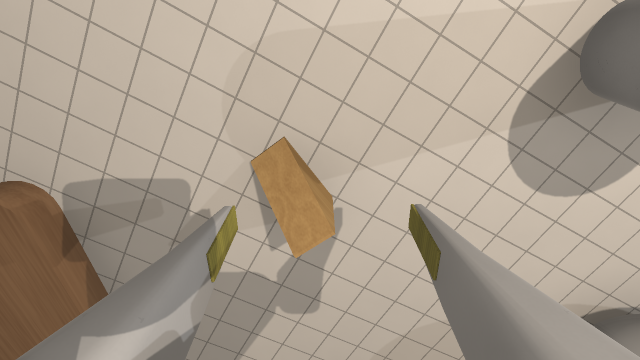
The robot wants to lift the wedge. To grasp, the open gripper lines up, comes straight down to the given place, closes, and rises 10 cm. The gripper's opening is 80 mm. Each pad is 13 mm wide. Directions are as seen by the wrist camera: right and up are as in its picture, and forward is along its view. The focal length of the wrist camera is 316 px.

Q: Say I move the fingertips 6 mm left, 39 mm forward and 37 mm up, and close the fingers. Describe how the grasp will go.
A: The fingers miss it, and close on air.
